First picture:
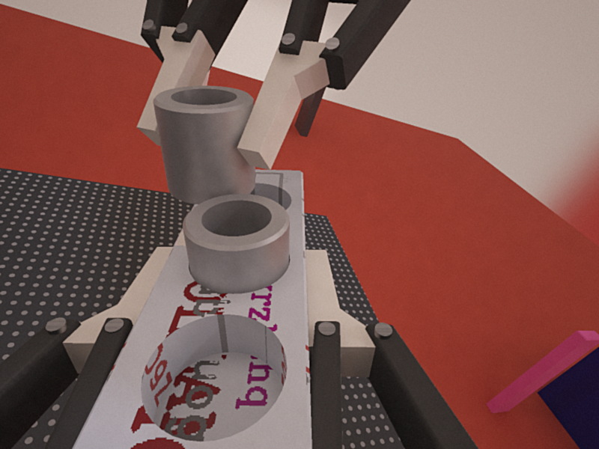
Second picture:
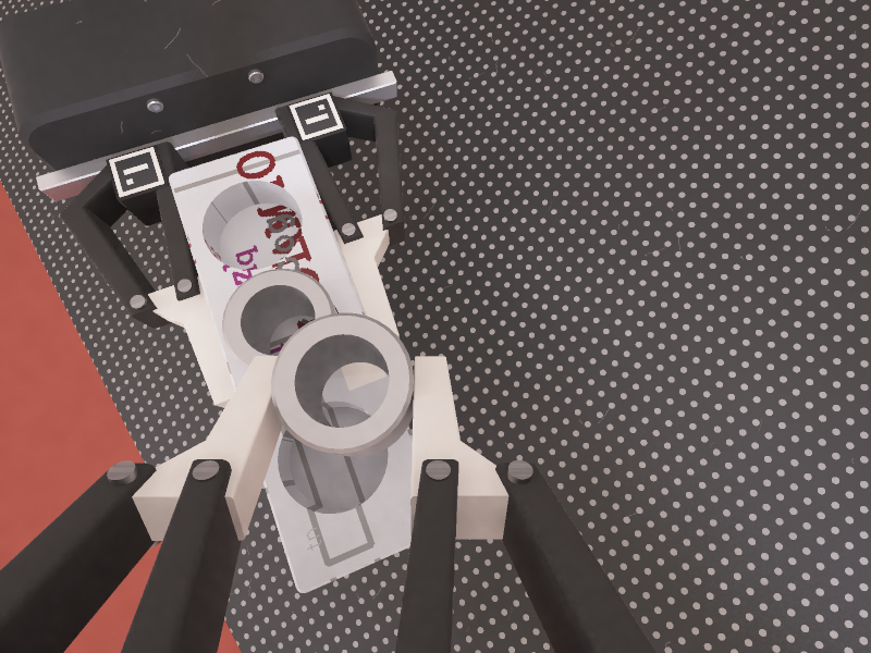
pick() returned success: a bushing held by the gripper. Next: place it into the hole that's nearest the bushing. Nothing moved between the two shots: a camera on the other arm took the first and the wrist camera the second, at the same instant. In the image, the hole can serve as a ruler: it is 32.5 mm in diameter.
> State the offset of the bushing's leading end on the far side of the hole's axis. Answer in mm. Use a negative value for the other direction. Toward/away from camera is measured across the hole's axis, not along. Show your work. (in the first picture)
Leading end at (212, 183), hole at (253, 199)
Gap along the axis ≈ 12.8 mm
Pushed straight in, it lands at (216, 212)
Its miss has a component of 10.3 px to the near side
Scale that way ≈ 1.2 px/mm
Offset = 10.3 / 1.2 = 8.6 mm
So: -8.6
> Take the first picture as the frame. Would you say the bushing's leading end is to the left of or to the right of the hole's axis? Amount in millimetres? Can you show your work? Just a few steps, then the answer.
Leading end at (212, 183), hole at (253, 199)
Gap along the axis ≈ 12.8 mm
Pushed straight in, it lands at (216, 212)
Its miss has a component of 37.9 px left
Scale that way ≈ 2.48 px/mm
Offset = 37.9 / 2.48 = 15.3 mm
So: 15.3 mm left
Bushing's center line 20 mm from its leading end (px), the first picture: (207, 131)
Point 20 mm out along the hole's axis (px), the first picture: (251, 155)
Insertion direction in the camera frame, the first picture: [-0.03, 0.84, 0.54]
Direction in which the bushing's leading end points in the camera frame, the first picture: [-0.05, 0.83, 0.55]
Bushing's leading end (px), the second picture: (359, 398)
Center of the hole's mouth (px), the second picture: (333, 455)
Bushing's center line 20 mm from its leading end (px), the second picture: (349, 387)
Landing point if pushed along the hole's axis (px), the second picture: (362, 403)
